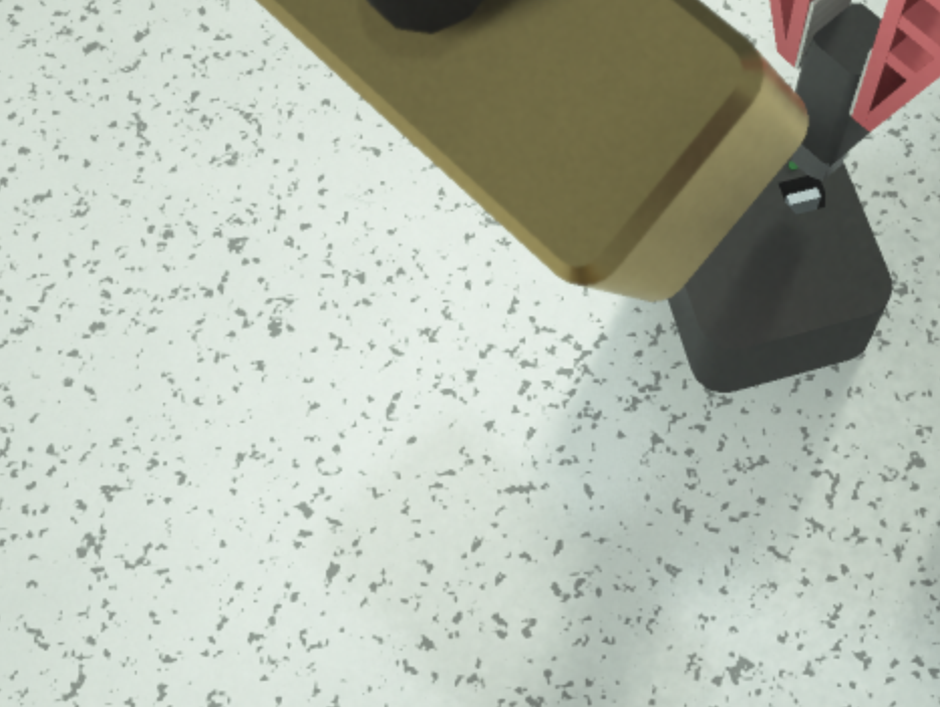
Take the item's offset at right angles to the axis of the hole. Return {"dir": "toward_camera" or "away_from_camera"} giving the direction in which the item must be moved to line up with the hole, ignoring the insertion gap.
{"dir": "toward_camera"}
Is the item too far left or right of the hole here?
right
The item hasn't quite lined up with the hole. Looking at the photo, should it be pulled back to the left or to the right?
It should be pulled back to the left.
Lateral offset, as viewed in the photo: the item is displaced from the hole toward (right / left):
Right
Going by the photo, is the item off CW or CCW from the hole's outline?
It's off 27° CCW.
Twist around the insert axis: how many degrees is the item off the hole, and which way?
27°, counterclockwise
